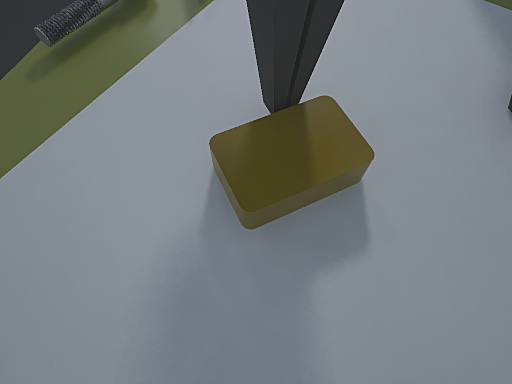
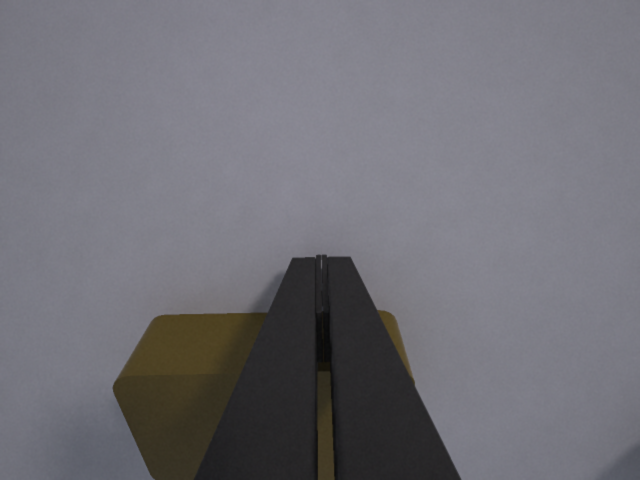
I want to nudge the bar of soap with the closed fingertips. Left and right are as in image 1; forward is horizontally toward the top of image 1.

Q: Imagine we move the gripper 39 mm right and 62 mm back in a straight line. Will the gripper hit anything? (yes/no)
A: yes
